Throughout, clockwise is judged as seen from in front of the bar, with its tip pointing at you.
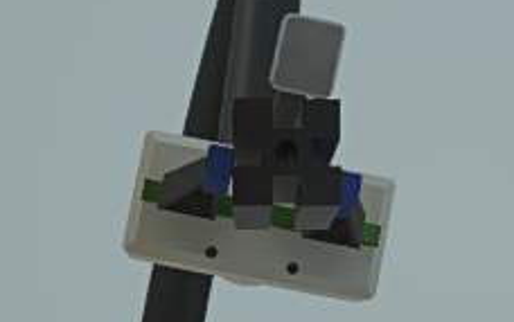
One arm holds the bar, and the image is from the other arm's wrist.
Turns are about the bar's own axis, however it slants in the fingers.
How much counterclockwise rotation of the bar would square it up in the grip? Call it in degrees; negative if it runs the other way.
-11
